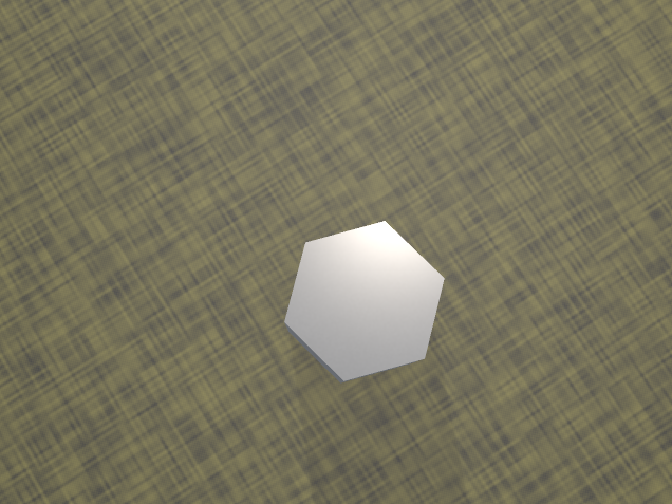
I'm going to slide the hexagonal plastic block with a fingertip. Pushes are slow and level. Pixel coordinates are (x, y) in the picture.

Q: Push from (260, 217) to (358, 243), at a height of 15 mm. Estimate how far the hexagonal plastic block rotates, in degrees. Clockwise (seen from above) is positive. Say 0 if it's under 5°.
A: 26
